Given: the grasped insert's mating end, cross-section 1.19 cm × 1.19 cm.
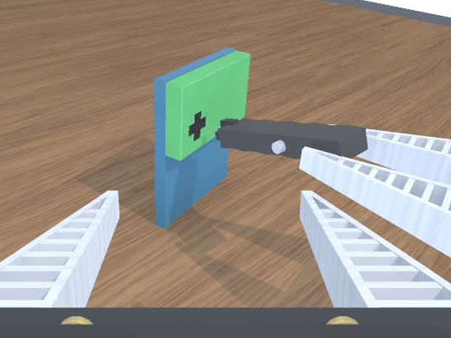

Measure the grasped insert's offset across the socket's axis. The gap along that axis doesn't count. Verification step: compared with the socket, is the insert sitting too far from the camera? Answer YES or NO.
YES
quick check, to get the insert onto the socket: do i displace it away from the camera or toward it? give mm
toward the camera, 5.4 mm
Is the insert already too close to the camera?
No
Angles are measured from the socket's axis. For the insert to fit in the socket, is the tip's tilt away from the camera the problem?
Yes
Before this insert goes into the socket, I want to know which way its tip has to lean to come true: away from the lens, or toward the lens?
Toward the lens
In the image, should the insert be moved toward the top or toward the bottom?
Bottom
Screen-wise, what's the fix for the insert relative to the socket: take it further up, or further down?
Take it further down on the screen.
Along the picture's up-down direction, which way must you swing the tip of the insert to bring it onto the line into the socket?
Upward
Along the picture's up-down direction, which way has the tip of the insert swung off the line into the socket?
Downward
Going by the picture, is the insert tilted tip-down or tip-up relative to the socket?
tip-down
